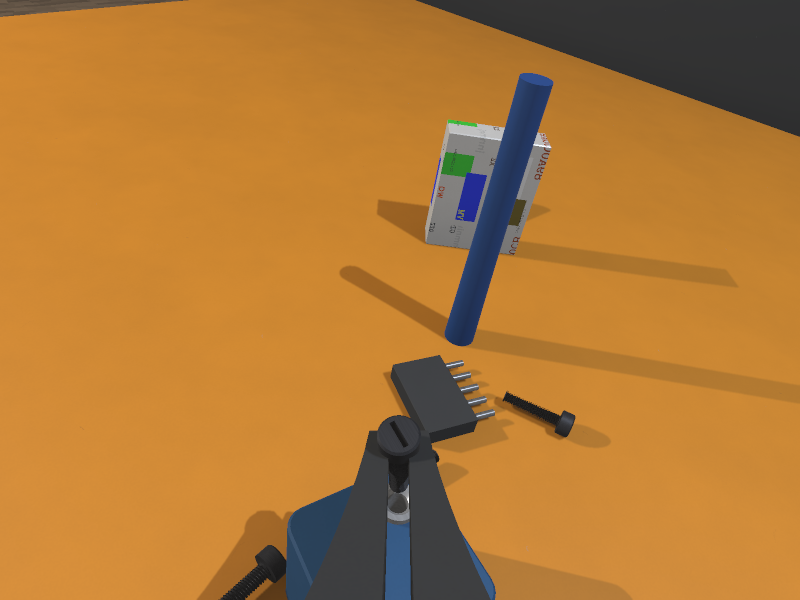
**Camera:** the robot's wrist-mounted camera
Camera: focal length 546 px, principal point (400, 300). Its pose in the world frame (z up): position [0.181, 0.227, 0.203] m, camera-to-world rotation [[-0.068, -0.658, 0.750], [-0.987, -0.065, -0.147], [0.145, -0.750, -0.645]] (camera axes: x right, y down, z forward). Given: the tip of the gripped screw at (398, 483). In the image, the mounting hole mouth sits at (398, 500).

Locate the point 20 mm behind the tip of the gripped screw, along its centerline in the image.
(398, 455)
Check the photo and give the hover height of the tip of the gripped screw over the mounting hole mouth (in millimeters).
5
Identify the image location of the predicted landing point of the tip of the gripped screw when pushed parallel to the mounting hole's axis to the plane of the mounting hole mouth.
(396, 492)
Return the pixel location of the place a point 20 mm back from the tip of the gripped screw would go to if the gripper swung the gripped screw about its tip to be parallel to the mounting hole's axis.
(408, 445)
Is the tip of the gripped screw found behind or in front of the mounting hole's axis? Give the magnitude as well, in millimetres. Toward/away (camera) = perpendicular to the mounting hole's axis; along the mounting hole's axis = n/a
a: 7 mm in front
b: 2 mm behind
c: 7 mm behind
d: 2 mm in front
b
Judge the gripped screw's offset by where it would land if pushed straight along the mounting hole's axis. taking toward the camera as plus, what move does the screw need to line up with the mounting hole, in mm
+2 mm
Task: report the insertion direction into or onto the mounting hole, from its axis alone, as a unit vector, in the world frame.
[0.00, 0.00, -1.00]
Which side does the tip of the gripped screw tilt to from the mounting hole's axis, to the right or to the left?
right
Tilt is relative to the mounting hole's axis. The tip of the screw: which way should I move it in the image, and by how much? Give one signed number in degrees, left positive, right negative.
5.5°
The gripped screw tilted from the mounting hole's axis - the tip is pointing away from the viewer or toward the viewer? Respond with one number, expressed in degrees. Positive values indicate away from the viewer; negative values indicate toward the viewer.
11.0
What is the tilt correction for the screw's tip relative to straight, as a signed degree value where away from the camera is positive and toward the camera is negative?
-11.0°
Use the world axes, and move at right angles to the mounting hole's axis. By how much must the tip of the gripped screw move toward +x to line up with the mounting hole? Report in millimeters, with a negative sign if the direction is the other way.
-3
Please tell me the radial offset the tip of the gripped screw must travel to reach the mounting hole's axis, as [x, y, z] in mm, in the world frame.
[-2.7, -0.5, 0.0]
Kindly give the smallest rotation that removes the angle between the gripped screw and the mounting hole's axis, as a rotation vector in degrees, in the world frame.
[9, 9, 0]
